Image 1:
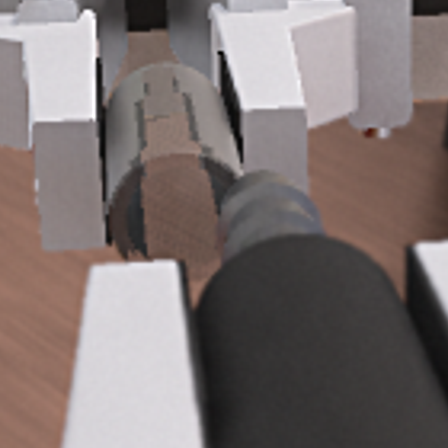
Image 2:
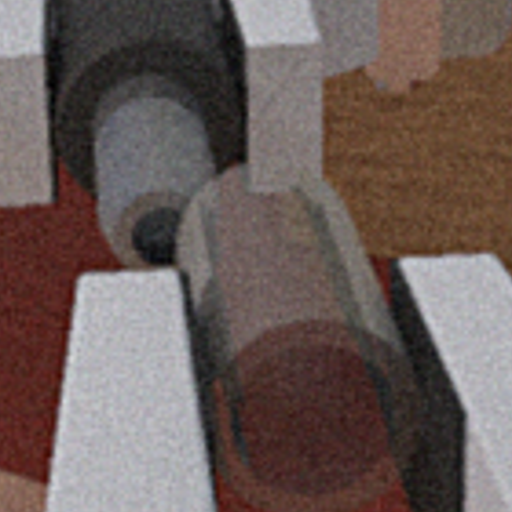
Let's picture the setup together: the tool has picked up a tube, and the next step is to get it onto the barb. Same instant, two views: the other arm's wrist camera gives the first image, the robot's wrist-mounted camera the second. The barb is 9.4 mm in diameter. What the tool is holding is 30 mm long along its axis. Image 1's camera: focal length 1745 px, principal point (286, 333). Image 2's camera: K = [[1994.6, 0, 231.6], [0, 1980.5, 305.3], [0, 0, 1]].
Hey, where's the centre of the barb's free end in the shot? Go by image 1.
(262, 209)
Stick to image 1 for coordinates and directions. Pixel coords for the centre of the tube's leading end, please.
(180, 218)
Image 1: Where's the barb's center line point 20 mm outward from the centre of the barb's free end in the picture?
(243, 143)
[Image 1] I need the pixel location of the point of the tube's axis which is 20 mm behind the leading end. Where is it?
(170, 152)
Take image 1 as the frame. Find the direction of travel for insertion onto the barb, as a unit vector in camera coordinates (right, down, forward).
[0.11, 0.39, -0.91]
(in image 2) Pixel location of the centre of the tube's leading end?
(265, 244)
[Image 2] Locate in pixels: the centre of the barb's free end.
(164, 237)
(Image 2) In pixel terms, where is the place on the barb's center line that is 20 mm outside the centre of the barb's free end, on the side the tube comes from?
(178, 344)
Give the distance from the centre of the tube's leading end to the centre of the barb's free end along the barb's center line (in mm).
1 mm
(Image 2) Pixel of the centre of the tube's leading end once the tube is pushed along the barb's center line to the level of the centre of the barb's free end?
(264, 241)
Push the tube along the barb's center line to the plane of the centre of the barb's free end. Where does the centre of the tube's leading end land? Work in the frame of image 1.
(181, 221)
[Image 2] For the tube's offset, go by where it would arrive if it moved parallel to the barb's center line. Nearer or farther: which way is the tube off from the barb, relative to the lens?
Farther
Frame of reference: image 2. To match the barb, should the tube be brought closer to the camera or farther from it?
Closer
